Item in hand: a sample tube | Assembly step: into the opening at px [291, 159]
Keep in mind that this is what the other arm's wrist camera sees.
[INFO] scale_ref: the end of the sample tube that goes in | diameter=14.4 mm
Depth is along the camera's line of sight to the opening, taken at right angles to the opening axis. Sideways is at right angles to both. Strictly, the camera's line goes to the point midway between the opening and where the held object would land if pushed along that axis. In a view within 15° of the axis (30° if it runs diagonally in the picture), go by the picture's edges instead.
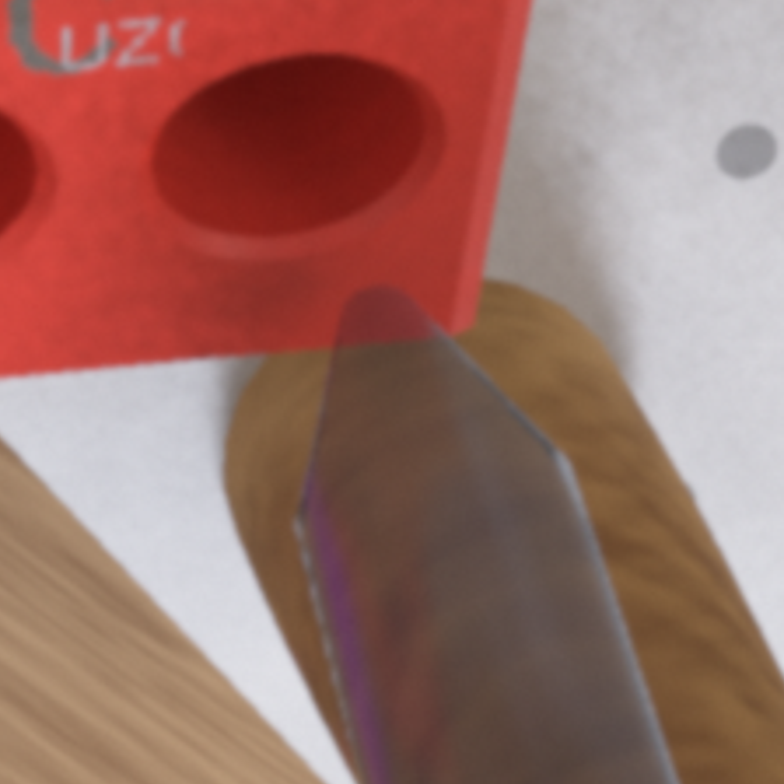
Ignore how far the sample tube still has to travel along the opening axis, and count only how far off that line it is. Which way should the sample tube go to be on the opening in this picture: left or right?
left
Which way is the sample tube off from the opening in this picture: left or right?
right
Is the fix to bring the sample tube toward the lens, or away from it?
Toward the lens, 9.6 mm.
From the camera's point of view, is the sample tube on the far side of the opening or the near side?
The far side
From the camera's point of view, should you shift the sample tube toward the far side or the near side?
The near side
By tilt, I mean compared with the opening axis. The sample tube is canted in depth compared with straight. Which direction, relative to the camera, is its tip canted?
Toward the camera
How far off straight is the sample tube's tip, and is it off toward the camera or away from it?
2°, toward the camera
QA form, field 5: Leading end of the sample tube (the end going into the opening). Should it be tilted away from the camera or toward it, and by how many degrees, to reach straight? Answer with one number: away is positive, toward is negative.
2°
